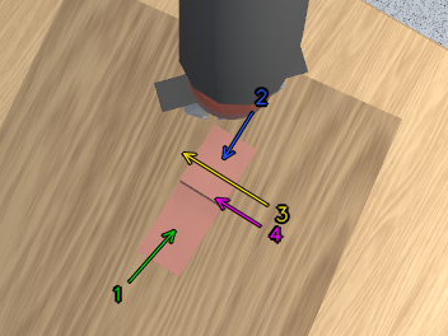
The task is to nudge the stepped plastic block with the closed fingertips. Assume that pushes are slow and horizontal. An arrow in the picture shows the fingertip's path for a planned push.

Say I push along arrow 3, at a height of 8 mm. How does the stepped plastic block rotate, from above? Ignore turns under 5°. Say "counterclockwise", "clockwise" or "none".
counterclockwise
